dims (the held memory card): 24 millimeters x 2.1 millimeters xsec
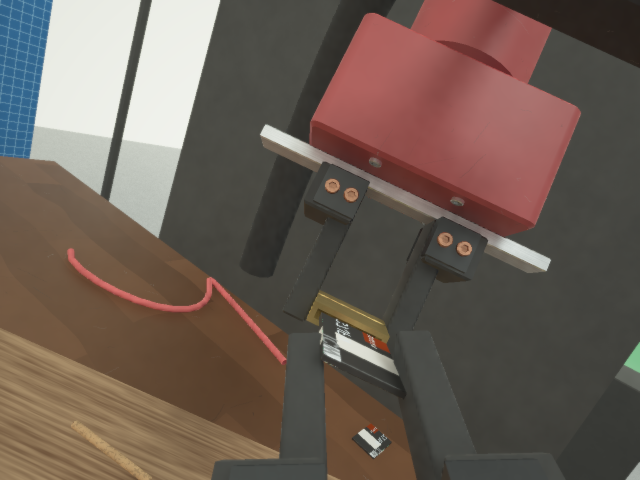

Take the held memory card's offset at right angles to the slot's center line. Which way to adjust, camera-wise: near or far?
Far.
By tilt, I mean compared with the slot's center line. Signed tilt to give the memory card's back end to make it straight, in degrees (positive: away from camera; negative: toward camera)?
-5°
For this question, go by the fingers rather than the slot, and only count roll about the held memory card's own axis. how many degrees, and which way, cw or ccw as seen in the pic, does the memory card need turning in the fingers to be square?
28° ccw
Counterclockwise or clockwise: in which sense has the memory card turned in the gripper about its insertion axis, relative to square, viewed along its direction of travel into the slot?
Clockwise
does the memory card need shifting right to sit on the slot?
no
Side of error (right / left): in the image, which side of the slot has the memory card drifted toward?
Right
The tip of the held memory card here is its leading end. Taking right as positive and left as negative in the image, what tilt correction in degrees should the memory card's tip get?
4°
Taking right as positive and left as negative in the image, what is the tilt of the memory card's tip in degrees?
-4°
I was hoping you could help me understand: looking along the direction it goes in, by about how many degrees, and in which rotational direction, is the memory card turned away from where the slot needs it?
2° clockwise
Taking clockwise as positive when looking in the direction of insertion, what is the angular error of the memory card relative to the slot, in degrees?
2°
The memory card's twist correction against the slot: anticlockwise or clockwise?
The twist correction is anticlockwise.
